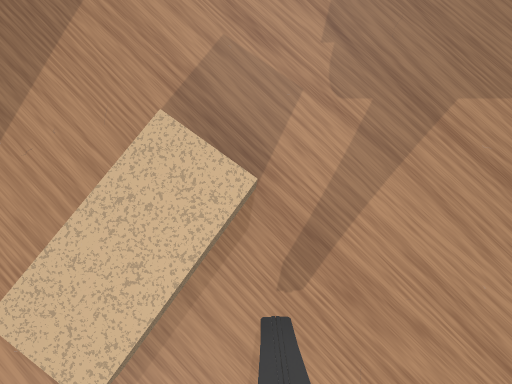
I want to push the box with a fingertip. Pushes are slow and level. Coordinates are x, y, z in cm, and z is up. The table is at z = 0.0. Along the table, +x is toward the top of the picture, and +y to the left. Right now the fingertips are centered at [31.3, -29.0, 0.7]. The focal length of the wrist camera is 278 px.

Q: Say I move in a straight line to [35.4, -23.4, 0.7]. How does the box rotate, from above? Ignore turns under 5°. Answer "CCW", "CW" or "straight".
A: CCW

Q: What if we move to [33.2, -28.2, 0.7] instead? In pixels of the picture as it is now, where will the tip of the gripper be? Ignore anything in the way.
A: [255, 271]

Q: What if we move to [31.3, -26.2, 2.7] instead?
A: [191, 343]

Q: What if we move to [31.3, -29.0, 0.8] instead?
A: [274, 322]

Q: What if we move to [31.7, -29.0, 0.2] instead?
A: [273, 305]
